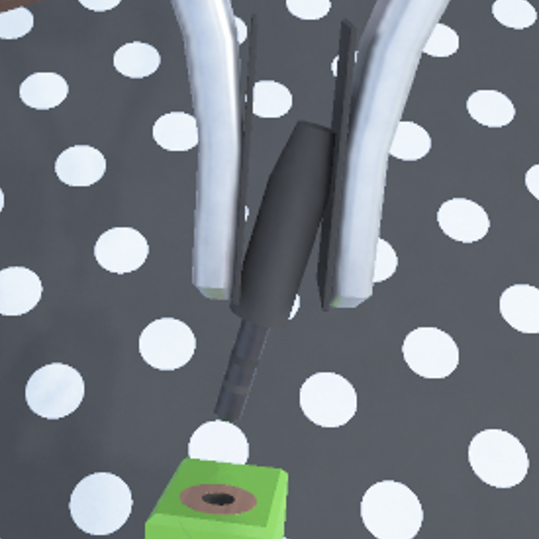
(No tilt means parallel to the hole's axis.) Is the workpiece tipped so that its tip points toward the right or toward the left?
Its tip points toward the left.

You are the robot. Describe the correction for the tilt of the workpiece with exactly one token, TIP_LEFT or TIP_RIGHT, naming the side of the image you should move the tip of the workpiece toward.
TIP_RIGHT

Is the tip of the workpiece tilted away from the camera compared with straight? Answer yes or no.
yes

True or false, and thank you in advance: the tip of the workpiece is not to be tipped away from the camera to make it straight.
True

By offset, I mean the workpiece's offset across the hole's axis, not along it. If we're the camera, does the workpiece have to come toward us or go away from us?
toward us
